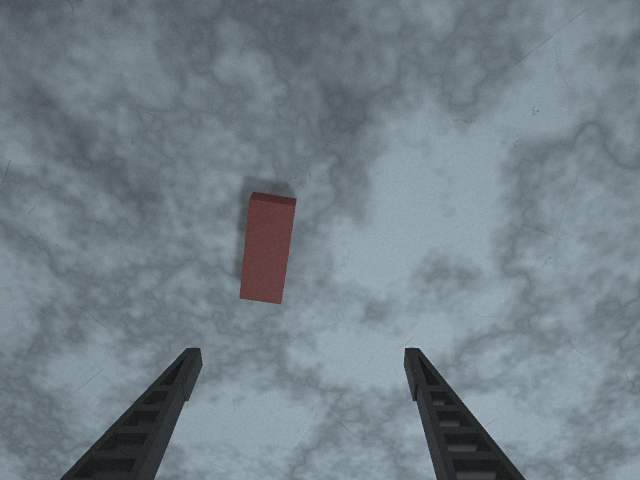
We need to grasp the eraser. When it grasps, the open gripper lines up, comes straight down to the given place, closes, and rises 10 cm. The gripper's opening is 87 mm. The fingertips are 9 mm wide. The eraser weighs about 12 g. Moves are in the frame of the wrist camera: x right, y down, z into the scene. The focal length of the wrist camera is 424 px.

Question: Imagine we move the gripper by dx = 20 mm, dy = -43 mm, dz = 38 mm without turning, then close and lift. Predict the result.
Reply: A finger hits the eraser on the way in.
